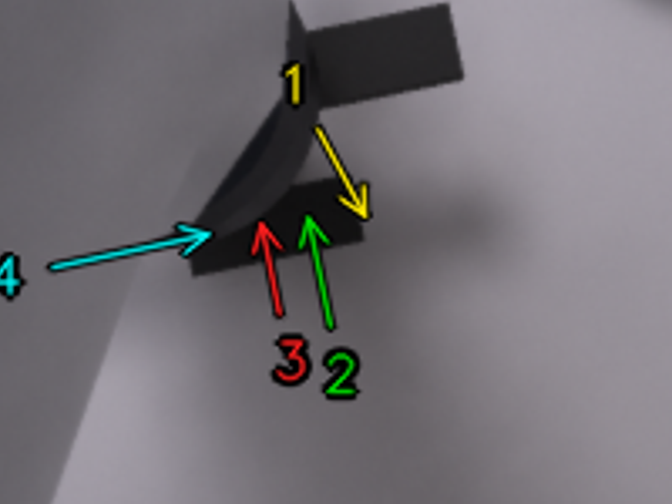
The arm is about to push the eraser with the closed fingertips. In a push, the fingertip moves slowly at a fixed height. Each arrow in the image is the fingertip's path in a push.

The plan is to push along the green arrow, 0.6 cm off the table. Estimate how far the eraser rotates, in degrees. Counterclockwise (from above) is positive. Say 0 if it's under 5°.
26

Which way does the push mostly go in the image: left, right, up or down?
up

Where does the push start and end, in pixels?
From (330, 327) to (308, 218)
